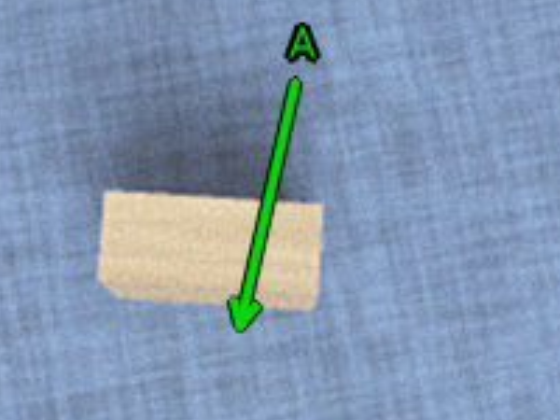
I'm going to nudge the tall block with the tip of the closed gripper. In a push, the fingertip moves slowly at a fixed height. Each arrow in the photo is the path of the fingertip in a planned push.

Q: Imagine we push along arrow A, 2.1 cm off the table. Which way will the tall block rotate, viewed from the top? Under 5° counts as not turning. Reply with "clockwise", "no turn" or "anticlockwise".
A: clockwise
